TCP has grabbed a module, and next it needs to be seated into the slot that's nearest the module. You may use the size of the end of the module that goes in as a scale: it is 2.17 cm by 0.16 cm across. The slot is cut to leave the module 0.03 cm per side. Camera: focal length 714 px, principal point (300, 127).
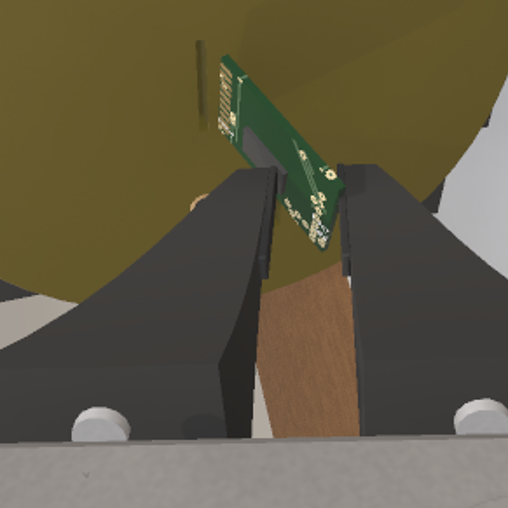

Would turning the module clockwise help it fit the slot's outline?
Yes.
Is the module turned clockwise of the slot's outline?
No.
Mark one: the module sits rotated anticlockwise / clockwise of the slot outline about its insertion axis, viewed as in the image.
anticlockwise
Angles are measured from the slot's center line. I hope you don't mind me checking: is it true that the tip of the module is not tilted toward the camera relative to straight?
No
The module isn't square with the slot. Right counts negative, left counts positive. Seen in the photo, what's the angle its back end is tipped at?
-16°
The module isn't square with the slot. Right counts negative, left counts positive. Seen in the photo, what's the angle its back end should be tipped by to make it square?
16°
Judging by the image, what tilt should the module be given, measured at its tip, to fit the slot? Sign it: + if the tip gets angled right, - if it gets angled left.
16°
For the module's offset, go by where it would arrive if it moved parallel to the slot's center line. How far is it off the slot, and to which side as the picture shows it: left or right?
3 mm to the right
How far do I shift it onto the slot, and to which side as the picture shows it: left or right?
3 mm to the left
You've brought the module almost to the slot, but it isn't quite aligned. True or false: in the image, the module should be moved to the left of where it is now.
True
